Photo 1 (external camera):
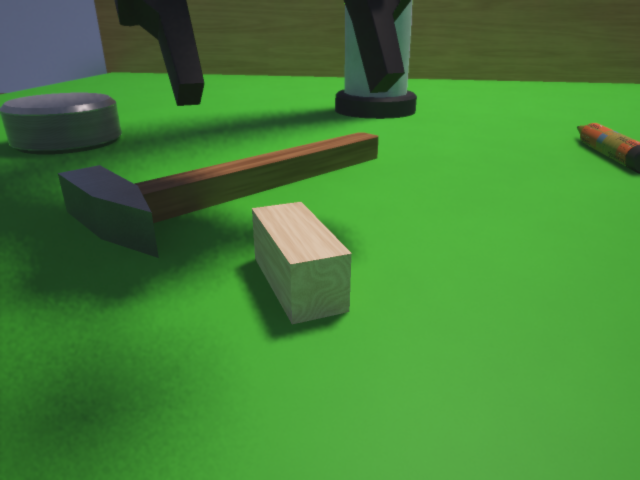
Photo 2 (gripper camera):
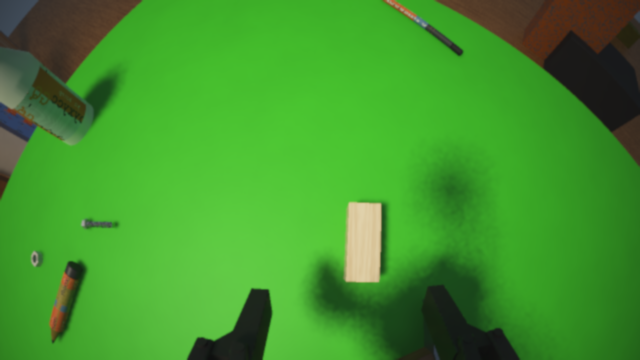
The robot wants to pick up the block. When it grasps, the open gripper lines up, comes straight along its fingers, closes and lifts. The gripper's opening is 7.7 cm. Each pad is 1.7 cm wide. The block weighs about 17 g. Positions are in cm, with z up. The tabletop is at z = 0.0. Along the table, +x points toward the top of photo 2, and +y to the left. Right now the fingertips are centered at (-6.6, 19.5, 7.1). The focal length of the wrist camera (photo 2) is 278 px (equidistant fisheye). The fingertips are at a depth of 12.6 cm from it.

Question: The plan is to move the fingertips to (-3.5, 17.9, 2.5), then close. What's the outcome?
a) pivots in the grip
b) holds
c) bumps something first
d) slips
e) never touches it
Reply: b
